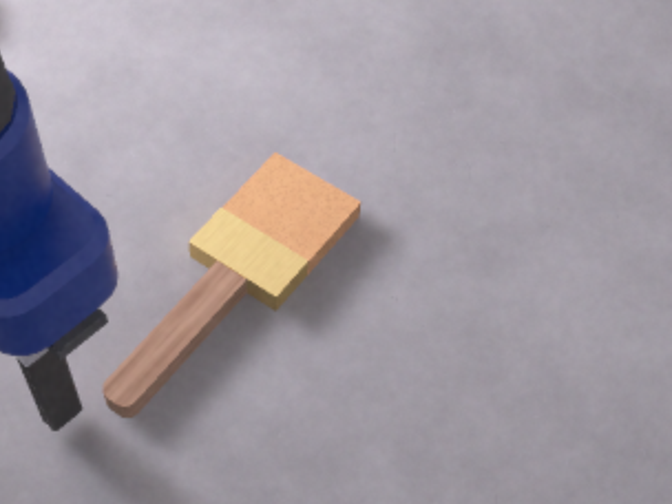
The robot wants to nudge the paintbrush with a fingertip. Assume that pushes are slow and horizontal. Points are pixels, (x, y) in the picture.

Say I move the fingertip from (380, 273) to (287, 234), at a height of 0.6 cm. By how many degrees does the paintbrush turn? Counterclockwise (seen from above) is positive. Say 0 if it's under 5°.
13
